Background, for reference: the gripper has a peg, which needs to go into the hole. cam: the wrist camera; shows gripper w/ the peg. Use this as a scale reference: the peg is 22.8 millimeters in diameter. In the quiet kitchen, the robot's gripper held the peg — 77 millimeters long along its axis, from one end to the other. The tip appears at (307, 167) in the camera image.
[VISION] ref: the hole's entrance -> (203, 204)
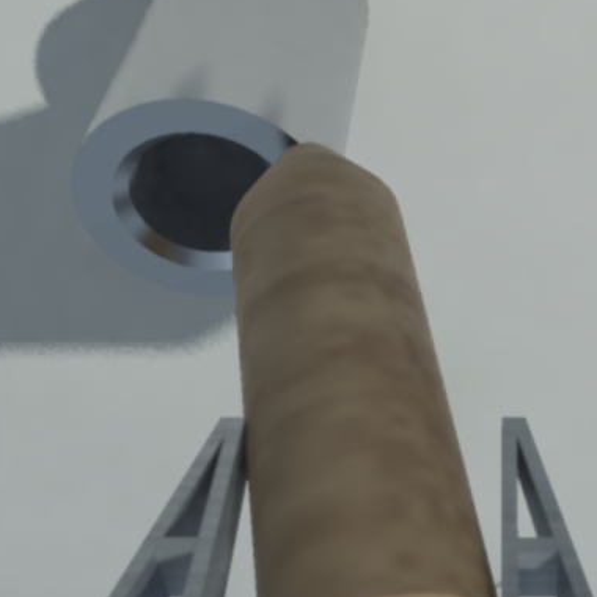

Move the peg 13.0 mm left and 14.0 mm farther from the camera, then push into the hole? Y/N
No. Tilt the peg's tail end 12 deg left and 4 deg farther from the camera, pivoting on its tip. Then make that move, and guide it straight in.
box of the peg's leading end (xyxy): [275, 142, 338, 191]
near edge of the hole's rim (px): (217, 146)
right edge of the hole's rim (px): (279, 223)
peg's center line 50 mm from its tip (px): (351, 441)
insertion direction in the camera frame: [0.00, -0.61, 0.79]
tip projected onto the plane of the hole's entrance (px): (309, 156)
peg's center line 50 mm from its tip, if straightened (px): (246, 451)
